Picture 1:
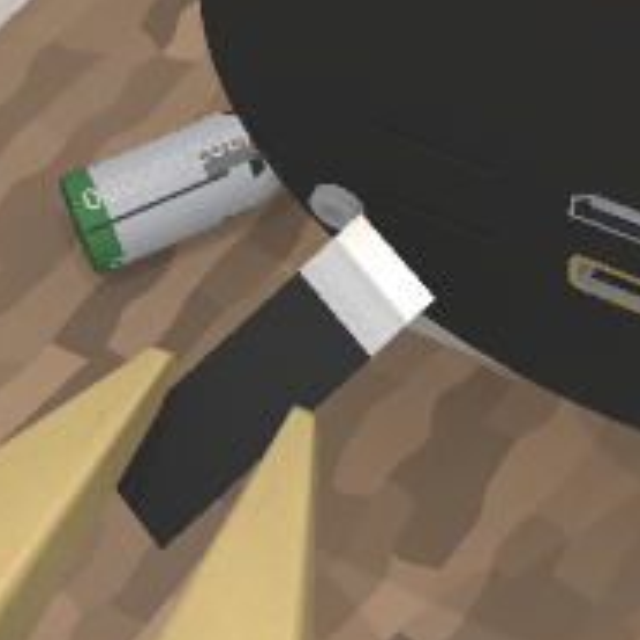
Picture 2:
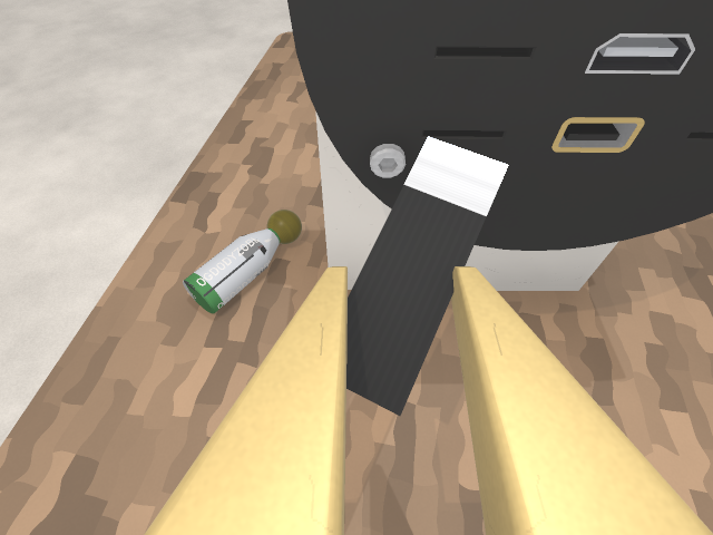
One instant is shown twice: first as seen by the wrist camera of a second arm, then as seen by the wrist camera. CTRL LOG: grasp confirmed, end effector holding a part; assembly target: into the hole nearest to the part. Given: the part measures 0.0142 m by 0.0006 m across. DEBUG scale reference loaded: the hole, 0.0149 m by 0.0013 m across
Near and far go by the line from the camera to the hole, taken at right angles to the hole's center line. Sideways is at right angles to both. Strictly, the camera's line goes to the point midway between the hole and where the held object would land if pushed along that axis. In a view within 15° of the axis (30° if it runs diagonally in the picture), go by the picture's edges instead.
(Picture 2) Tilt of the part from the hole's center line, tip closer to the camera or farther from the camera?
closer
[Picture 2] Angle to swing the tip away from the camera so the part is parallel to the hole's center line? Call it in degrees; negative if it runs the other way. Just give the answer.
9
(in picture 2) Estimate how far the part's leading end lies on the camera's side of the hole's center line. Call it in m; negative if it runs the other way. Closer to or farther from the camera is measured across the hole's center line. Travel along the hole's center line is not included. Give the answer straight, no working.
0.0026
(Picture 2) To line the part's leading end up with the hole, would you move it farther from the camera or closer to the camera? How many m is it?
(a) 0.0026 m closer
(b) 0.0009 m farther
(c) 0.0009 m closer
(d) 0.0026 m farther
d
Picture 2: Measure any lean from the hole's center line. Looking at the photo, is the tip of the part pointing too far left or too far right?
It's pointing too far right.
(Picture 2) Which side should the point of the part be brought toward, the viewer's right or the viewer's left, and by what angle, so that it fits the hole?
The viewer's left, 33°
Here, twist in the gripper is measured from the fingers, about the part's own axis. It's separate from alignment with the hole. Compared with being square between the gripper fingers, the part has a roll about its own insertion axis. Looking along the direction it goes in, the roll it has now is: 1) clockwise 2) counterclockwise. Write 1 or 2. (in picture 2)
2
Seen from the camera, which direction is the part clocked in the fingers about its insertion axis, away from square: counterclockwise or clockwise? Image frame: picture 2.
counterclockwise
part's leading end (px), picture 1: (397, 256)
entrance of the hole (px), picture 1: (438, 216)
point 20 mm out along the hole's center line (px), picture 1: (363, 349)
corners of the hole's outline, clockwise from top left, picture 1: (383, 192), (494, 235), (494, 241), (383, 198)
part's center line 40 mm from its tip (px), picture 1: (146, 486)
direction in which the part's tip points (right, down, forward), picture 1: [0.74, -0.67, 0.03]
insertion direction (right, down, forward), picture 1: [0.42, -0.74, 0.53]
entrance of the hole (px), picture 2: (463, 134)
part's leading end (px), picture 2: (467, 151)
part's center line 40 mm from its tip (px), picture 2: (364, 372)
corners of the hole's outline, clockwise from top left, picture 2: (424, 131), (504, 131), (502, 137), (423, 137)
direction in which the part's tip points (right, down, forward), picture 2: [0.44, -0.87, 0.22]
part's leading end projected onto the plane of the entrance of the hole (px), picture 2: (459, 123)
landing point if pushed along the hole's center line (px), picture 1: (427, 202)
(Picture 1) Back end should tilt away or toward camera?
toward
